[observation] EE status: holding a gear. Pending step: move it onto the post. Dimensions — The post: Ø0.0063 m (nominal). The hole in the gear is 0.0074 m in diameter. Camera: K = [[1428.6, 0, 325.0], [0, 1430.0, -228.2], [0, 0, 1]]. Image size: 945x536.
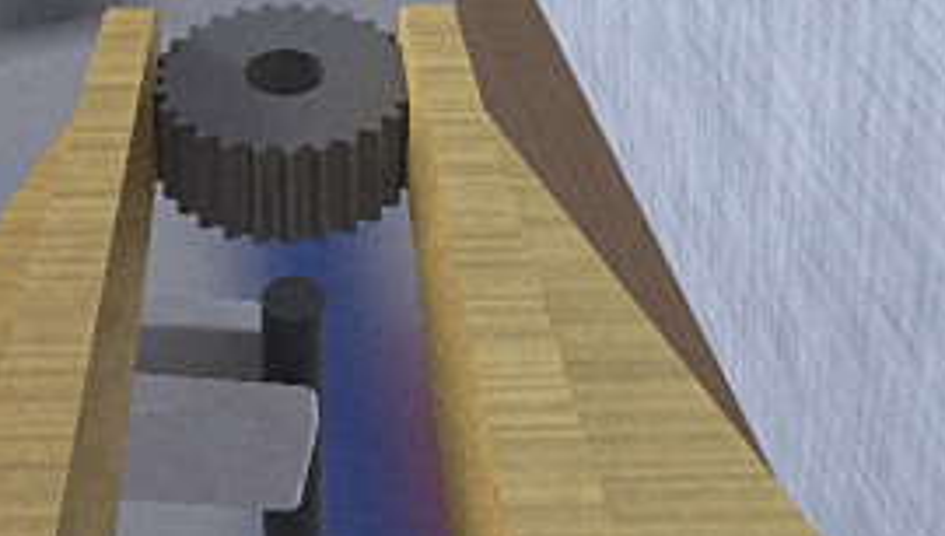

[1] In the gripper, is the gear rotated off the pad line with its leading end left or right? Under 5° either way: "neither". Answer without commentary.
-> neither
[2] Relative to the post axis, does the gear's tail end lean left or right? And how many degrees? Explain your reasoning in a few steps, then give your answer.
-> Leading end at (286, 159)
10 mm back along its center line: (285, 66)
If it were straight, that would be at (286, 66)
The difference has a component of 1.2 px left
At about 11.15 px/mm, that's 1.2 / 11.15 = 0.1 mm
Its tail end leans asin(0.1 / 10) = 1° that way, so its leading end points right
Answer: 1° left
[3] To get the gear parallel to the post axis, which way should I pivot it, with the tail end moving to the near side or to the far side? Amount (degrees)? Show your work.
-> If it were straight, the gear would be seen about 53° from end-on
It's seen about 53° from end-on
Its tail end leans 53 - 53 = 0°
Answer: 0°
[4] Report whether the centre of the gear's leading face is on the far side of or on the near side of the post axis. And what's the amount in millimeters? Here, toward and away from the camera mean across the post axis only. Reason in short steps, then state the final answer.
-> Leading end at (286, 159), post at (293, 297)
Gap along the axis ≈ 17.0 mm
Pushed straight on, it lands at (286, 305)
Its miss has a component of 8.5 px to the near side
Scale that way ≈ 7.32 px/mm
Offset = 8.5 / 7.32 = 1.2 mm
Answer: 1.2 mm to the near side
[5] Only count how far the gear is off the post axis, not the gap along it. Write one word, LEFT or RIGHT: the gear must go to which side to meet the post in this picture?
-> RIGHT
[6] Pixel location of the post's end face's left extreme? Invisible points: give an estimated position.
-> (261, 297)
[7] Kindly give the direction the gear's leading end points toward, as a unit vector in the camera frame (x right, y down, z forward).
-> [0.00, 0.93, 0.37]
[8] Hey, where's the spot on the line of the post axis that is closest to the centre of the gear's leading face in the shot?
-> (293, 151)
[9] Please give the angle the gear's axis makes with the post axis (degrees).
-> 1
